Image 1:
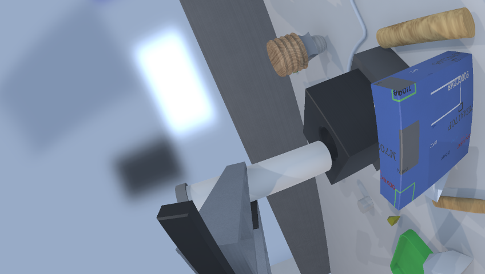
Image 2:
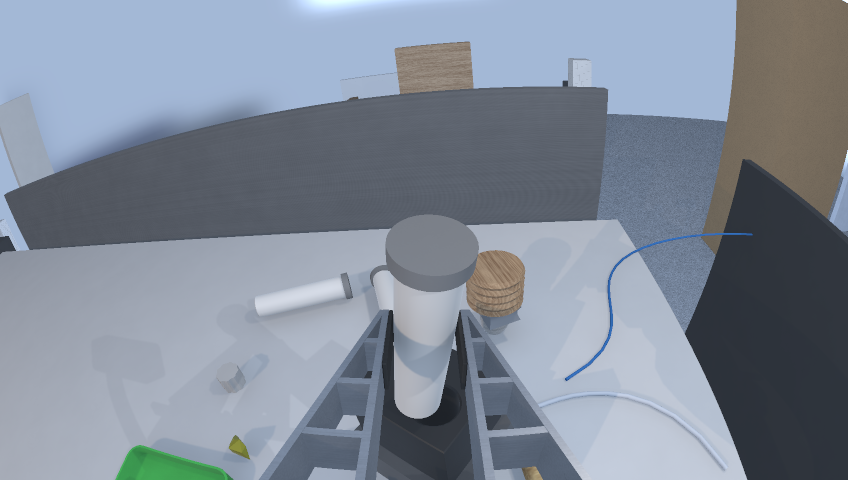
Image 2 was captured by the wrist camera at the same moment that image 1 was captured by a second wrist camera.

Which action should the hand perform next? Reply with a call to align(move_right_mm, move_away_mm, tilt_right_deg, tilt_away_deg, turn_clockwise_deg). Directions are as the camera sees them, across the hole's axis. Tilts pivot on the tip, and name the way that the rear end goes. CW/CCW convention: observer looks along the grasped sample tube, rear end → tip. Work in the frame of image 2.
align(9.4, -1.8, -8, 9, 0)
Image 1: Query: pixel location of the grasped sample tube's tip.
(323, 155)
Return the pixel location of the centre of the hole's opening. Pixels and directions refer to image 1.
(327, 143)
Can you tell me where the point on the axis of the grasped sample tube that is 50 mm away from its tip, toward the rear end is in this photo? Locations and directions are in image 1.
(270, 176)
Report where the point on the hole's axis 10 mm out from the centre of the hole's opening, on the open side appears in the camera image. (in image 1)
(317, 148)
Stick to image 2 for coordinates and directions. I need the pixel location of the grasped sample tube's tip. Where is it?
(417, 398)
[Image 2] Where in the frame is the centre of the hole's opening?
(434, 403)
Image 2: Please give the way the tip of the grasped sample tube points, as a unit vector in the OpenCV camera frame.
[-0.06, 0.76, 0.65]
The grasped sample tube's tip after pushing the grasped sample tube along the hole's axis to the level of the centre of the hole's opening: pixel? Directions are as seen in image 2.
(418, 404)
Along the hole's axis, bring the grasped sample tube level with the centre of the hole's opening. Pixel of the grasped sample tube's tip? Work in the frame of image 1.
(329, 152)
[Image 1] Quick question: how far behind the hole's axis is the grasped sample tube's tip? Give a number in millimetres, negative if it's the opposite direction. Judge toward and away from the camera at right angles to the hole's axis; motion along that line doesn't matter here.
5.9
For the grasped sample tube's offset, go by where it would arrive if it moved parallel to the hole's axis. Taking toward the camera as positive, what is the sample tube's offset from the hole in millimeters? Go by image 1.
-5.9 mm
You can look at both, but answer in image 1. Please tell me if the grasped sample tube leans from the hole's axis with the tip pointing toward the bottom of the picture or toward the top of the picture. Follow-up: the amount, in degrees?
Down, 3°
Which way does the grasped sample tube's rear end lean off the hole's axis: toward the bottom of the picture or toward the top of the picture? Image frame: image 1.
Up
